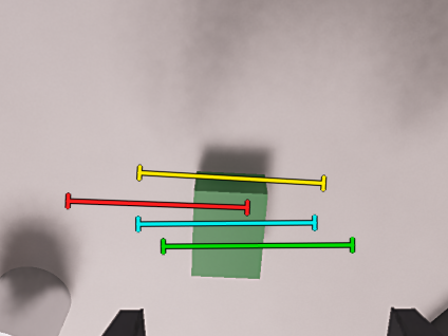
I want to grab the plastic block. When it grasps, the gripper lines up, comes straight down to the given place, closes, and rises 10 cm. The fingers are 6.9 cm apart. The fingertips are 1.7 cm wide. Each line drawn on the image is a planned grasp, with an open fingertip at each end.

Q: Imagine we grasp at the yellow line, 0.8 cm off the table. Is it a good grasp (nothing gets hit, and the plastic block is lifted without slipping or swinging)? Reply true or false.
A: true
